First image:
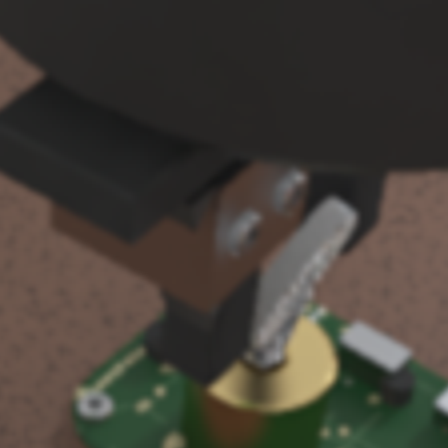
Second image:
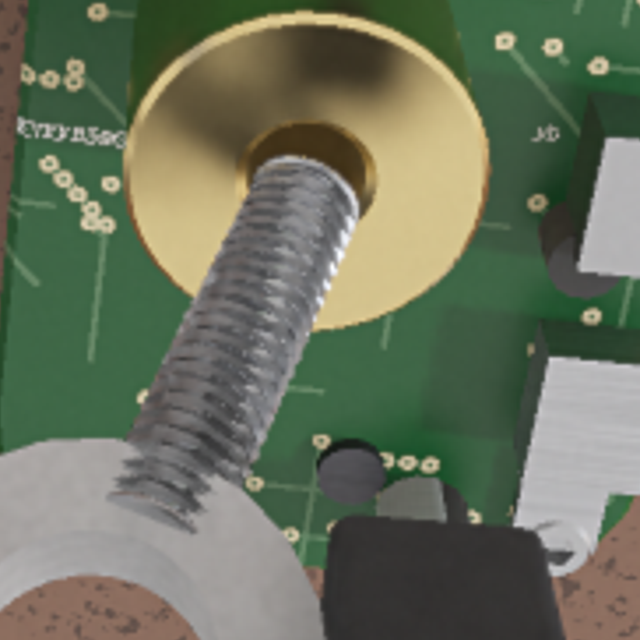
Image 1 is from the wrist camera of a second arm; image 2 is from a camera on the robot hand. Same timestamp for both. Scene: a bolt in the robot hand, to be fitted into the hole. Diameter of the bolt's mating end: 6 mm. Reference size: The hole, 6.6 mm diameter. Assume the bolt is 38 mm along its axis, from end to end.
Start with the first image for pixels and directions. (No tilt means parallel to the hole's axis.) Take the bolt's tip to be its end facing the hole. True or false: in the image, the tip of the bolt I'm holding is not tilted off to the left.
False
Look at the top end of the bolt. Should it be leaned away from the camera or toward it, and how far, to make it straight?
Away from the camera, 26 degrees
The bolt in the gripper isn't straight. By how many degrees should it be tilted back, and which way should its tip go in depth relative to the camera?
26°, tip toward the camera
